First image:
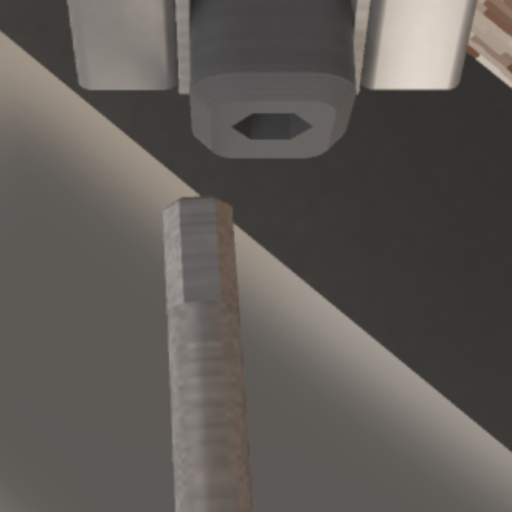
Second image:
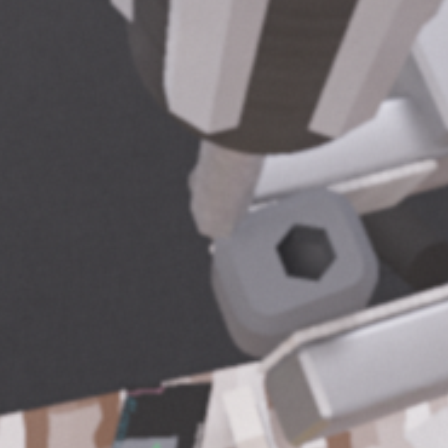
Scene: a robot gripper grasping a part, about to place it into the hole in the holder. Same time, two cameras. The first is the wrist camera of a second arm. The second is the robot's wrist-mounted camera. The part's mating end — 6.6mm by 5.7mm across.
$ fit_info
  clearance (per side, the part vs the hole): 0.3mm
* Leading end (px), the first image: [197, 204]
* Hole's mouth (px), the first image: [272, 126]
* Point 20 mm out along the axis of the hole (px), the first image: [277, 353]
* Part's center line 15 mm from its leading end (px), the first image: [206, 365]
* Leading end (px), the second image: [218, 212]
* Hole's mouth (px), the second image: [306, 252]
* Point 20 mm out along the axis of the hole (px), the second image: [317, 206]
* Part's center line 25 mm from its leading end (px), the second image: [231, 160]
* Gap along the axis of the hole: 4.7 mm
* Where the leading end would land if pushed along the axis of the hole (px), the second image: [218, 223]
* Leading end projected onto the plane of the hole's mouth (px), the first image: [197, 158]
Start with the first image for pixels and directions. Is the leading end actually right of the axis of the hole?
No
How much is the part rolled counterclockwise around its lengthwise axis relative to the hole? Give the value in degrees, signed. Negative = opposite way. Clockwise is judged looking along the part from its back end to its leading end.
0.4
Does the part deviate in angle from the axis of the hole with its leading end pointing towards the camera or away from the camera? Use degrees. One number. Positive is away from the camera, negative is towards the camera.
0.9
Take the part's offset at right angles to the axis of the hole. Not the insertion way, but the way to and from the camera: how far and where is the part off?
8.4 mm too far from the camera
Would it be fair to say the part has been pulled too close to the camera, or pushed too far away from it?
pushed
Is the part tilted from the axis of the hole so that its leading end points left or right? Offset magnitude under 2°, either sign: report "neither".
Left
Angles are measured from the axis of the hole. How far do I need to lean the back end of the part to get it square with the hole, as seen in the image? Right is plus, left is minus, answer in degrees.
-3.6°
